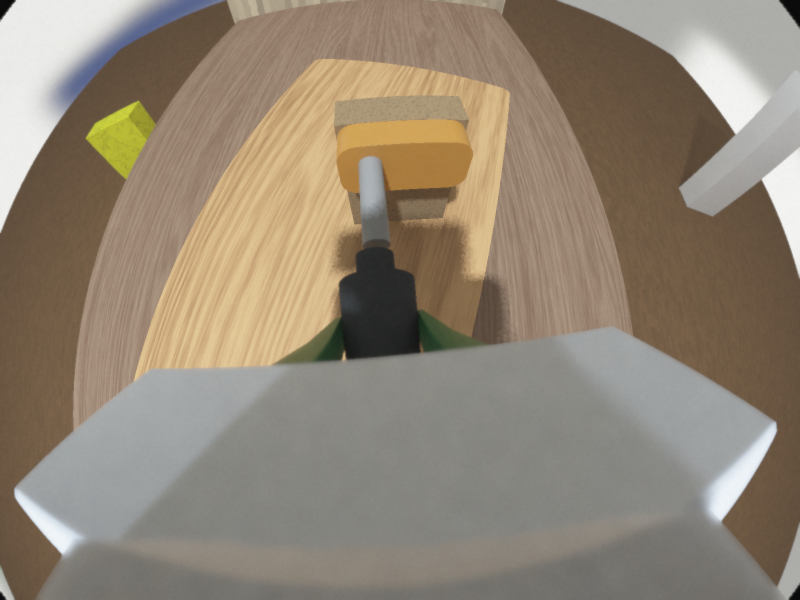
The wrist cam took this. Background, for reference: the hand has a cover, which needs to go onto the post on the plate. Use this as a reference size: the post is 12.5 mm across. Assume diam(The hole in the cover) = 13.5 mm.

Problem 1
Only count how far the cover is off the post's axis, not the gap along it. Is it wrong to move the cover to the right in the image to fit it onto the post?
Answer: No
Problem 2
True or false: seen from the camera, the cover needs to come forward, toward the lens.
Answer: False
